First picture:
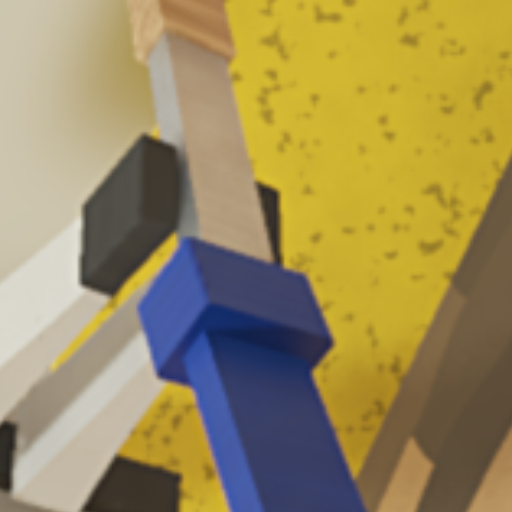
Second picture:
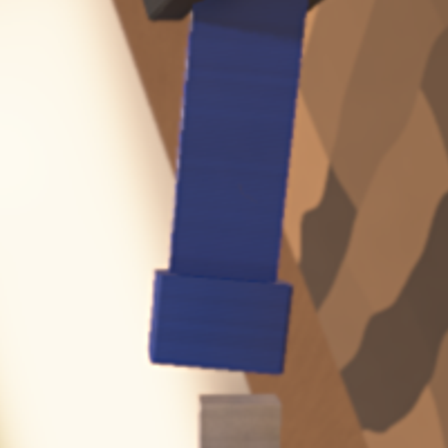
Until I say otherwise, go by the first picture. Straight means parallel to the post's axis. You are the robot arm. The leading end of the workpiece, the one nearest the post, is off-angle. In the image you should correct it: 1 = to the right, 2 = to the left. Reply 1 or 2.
1
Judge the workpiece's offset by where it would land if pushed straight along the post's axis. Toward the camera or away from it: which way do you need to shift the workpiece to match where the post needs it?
Away
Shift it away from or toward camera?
Away
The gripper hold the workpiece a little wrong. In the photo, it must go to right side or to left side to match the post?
Right side
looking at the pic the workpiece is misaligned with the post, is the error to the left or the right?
to the left
